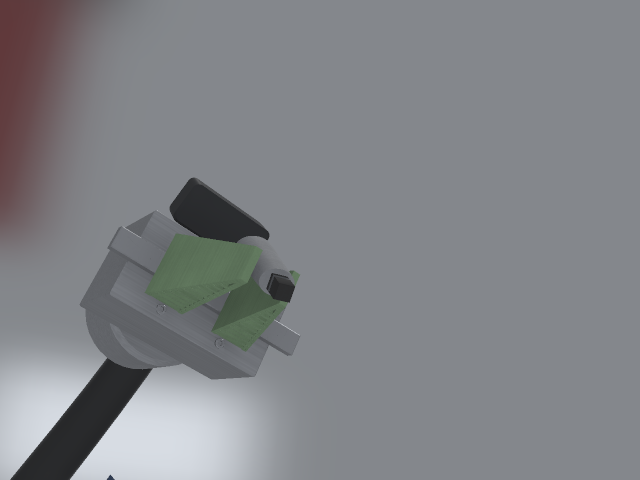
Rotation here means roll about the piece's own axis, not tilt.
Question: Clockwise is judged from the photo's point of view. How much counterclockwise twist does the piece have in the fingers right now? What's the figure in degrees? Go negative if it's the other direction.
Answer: 17
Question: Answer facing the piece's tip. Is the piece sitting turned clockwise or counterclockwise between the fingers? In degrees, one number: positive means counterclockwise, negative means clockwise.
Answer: 17
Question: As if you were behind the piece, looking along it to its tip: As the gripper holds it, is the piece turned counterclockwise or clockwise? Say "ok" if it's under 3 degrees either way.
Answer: Clockwise
